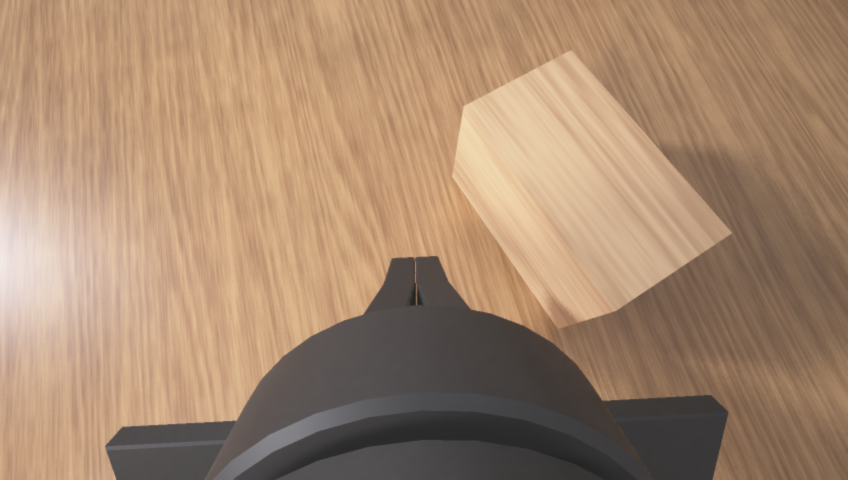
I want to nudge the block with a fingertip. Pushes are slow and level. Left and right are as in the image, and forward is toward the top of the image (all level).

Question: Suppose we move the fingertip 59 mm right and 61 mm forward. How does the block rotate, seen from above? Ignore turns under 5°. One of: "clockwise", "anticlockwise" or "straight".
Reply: clockwise
